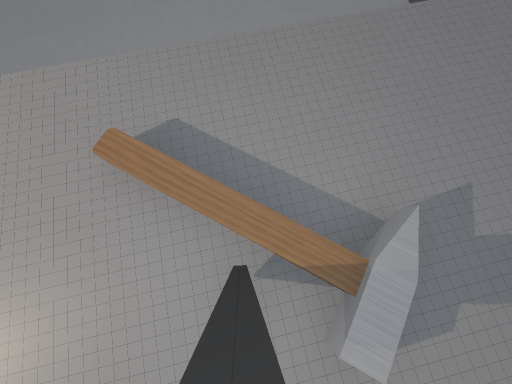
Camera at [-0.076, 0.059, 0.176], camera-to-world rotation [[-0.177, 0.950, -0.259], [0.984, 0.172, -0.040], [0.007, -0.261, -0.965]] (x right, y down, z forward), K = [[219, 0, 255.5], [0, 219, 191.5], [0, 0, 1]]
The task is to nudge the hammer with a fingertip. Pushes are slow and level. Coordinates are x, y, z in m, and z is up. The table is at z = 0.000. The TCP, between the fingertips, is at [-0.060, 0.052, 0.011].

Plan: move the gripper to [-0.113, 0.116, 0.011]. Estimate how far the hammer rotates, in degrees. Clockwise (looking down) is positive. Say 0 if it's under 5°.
47
